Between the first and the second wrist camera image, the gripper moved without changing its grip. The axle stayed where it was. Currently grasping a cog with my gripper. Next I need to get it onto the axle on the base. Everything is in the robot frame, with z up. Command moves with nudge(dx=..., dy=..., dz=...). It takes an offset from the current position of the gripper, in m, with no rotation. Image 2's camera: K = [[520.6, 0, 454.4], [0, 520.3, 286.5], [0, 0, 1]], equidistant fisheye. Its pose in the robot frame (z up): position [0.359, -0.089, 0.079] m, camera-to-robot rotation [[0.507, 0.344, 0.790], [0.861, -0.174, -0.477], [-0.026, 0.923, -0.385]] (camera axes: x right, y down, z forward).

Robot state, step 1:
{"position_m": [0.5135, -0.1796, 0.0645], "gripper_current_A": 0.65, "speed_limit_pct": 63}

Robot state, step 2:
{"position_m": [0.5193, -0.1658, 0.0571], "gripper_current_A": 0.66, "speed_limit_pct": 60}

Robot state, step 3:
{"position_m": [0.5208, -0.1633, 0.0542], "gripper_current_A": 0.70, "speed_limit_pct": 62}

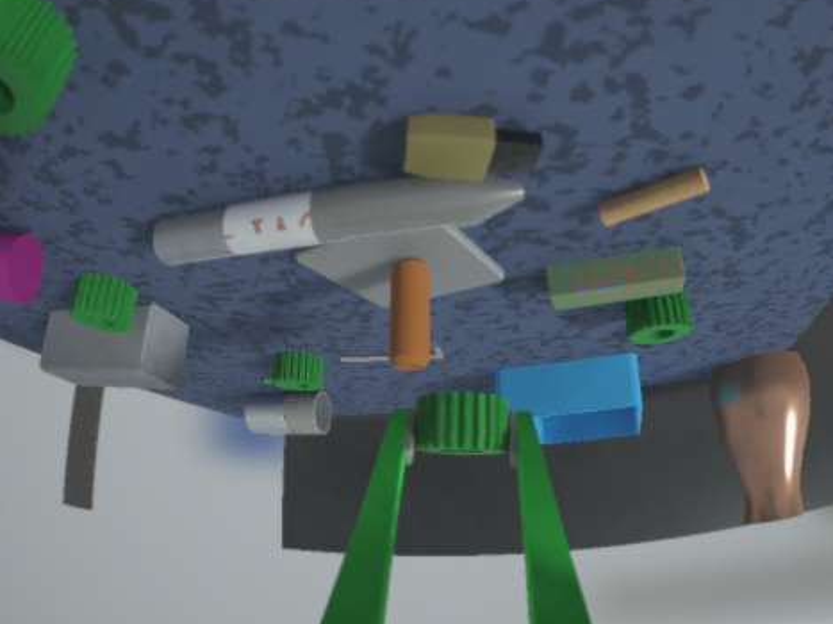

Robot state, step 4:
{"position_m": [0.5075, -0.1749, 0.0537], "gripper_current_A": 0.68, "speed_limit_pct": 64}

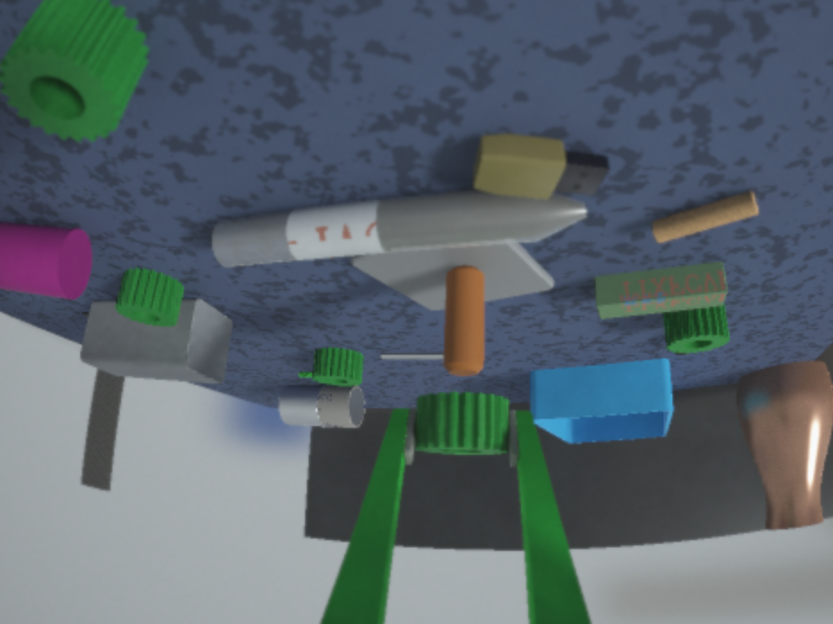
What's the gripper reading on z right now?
0.0537
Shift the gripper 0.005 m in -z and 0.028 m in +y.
nudge(dx=0.0000, dy=0.0280, dz=-0.0050)
